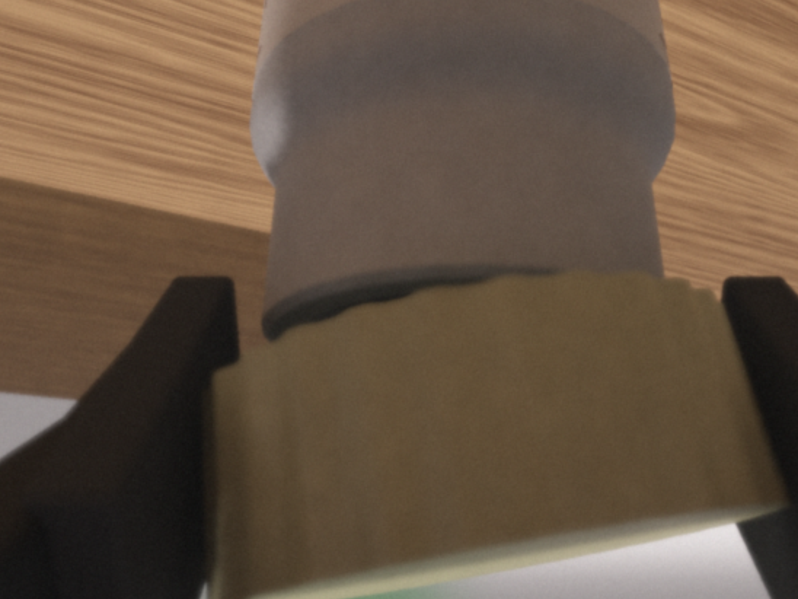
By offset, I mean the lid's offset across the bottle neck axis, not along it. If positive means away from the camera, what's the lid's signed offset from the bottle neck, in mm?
-5 mm

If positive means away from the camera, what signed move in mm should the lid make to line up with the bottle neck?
+5 mm

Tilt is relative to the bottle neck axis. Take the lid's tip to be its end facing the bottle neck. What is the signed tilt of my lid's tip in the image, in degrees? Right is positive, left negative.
-9°

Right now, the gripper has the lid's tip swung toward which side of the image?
Left
